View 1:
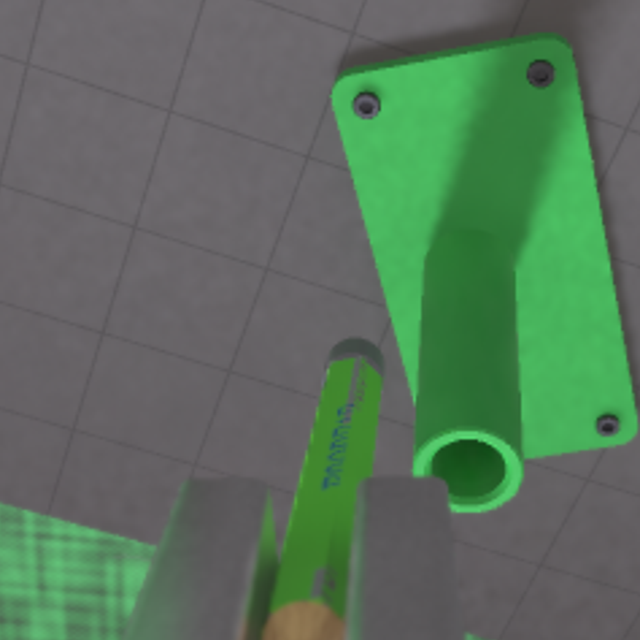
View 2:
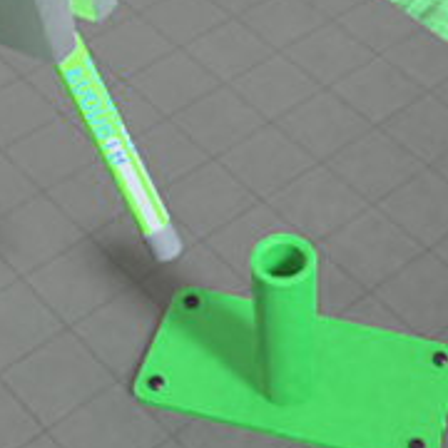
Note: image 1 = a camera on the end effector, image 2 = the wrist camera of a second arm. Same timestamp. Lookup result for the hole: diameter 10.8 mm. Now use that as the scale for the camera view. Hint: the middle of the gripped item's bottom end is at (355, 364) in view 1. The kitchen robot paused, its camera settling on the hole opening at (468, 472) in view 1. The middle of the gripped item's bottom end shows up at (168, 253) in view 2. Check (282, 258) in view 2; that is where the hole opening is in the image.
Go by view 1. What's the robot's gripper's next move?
Tilt the gripped item's tail end 21.0 degrees away from the camera, pivoting on its leading end. Shift the gripped item 16.0 mm right and 21.6 mm away from the camera. Then slide it straight in.
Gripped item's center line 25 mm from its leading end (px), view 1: (345, 423)
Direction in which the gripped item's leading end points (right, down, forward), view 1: [-0.01, -0.18, 0.98]
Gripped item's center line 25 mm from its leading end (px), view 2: (126, 171)
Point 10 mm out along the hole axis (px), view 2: (281, 231)
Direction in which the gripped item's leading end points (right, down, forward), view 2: [0.30, 0.75, 0.59]
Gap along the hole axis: 5.1 mm
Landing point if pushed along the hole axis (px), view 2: (170, 267)
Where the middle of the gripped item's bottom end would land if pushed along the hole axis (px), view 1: (358, 341)
